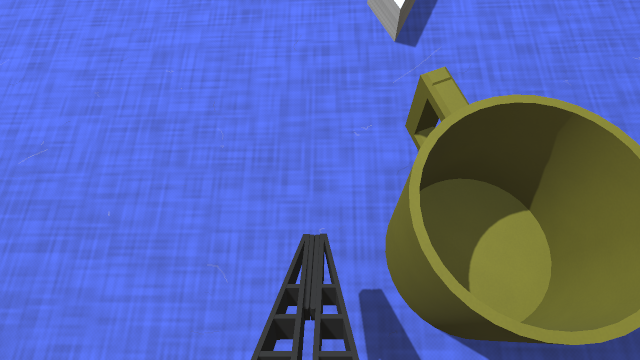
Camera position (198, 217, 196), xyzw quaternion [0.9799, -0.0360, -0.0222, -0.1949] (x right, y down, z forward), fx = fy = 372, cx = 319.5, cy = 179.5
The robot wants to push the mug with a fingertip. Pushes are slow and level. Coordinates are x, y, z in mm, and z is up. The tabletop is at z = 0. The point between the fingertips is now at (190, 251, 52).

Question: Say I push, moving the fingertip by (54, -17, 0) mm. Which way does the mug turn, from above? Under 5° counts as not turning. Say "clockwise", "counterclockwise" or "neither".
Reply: counterclockwise

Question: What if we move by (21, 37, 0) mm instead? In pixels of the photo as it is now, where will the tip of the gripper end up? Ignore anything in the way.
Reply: (358, 152)

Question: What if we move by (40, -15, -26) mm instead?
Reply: (411, 279)

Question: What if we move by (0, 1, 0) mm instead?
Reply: (315, 237)

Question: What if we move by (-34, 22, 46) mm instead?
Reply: (187, 141)

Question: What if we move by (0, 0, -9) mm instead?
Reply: (316, 244)

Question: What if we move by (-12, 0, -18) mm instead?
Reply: (291, 251)
